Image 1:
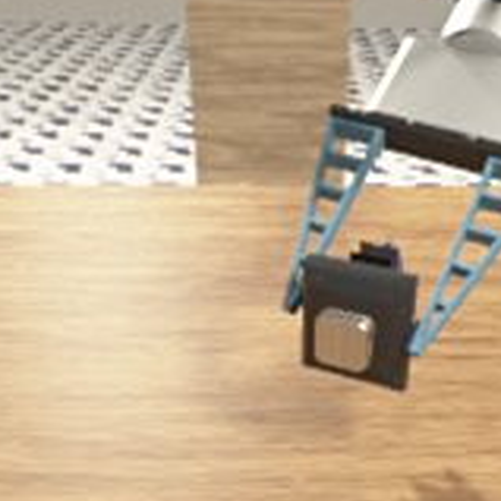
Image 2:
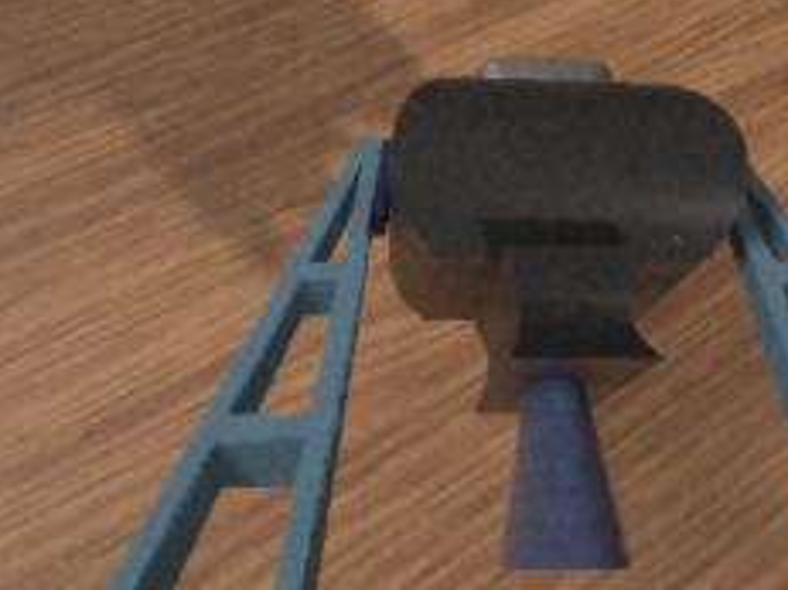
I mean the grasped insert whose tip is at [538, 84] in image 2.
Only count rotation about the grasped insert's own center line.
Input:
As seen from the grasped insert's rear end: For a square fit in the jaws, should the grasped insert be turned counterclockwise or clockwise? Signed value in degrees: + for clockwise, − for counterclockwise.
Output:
-6
